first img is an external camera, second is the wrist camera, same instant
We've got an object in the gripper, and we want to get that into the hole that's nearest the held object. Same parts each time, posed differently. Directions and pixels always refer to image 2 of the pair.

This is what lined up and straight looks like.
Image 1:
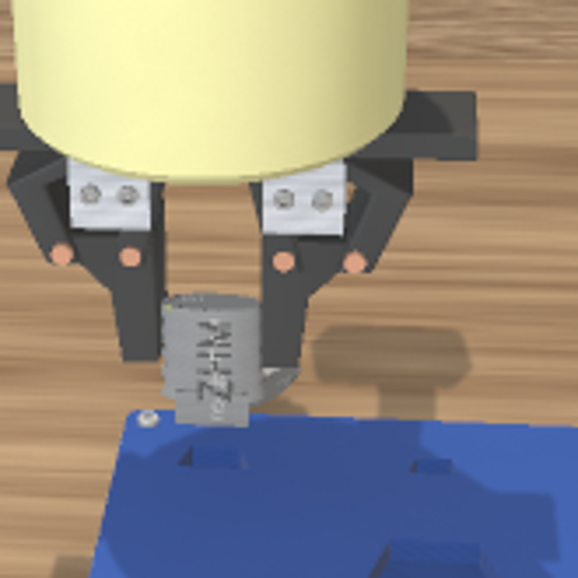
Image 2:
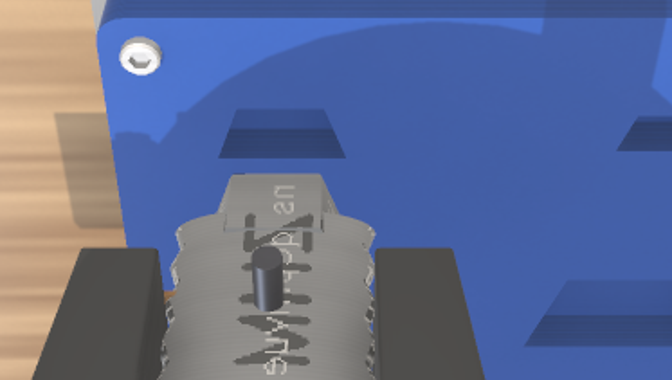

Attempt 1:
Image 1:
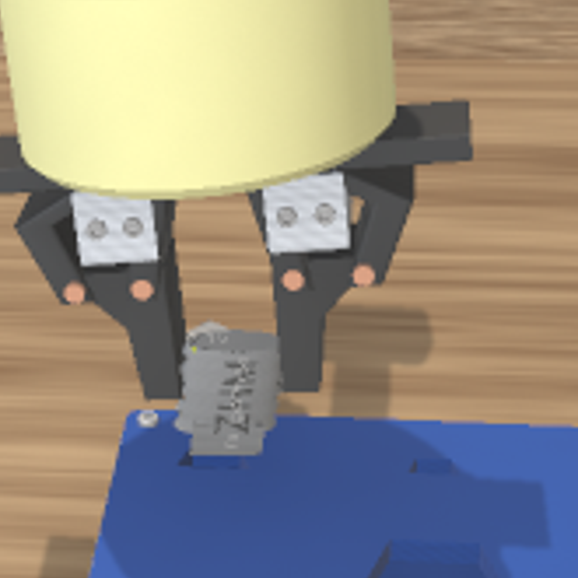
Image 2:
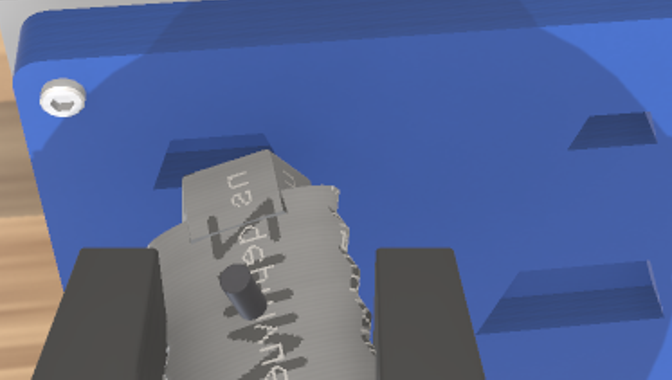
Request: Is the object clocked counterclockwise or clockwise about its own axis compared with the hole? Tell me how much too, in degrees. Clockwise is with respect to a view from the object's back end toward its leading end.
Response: Counterclockwise, 14°

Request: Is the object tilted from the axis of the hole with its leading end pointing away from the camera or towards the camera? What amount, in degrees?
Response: Towards, 6°

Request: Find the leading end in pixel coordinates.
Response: [235, 179]

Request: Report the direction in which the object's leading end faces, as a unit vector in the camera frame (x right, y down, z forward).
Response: [-0.22, -0.70, 0.68]

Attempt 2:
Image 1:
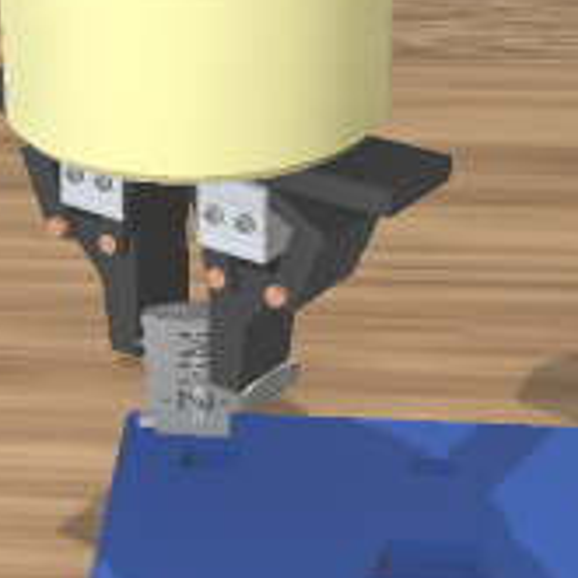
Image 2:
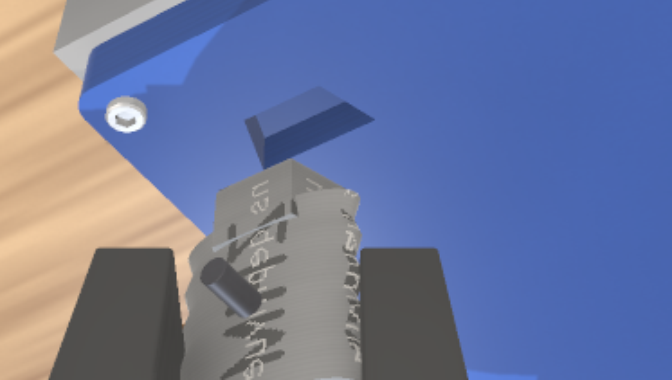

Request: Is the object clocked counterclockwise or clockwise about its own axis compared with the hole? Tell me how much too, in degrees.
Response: 0°

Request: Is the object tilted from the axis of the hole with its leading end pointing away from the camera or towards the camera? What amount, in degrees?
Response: 0°

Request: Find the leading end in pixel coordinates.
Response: [273, 193]

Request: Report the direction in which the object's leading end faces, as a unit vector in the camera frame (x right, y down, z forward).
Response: [-0.02, -0.59, 0.80]
